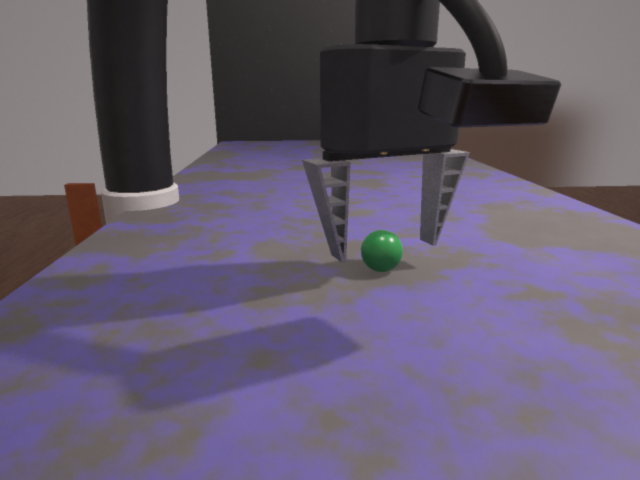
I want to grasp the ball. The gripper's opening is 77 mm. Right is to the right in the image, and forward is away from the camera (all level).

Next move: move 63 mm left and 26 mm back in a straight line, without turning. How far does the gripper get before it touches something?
About 24 mm
